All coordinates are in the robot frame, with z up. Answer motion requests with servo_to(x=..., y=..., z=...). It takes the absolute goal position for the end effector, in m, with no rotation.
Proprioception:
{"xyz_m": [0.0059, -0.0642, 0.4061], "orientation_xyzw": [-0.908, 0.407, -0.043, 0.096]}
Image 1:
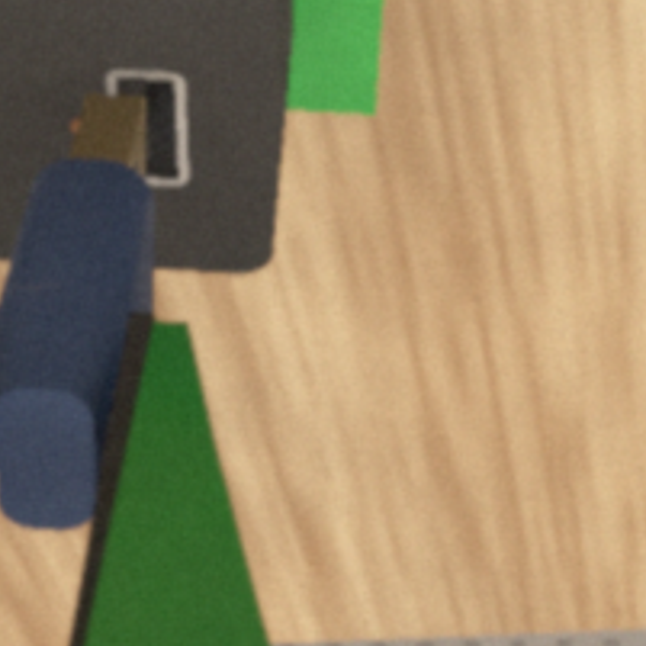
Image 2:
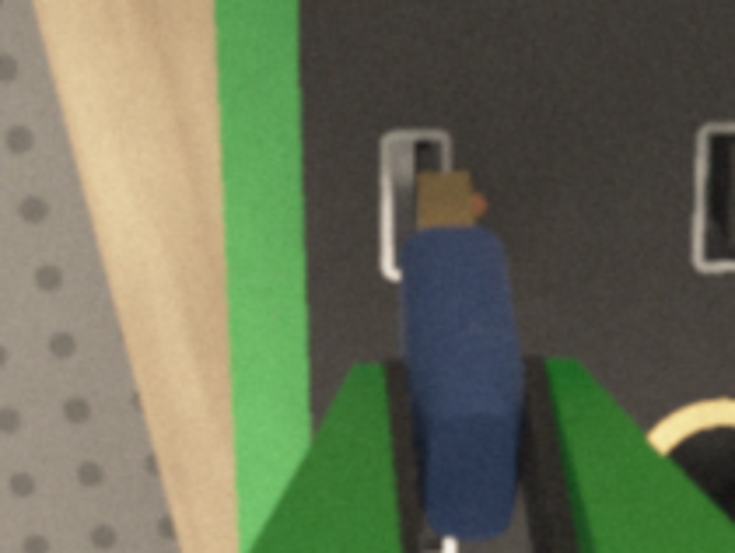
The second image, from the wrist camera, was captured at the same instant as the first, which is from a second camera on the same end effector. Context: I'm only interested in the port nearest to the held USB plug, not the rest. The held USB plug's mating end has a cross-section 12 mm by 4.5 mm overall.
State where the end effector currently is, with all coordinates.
[0.0059, -0.0642, 0.4061]

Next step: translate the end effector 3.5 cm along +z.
servo_to(x=0.0059, y=-0.0642, z=0.4411)
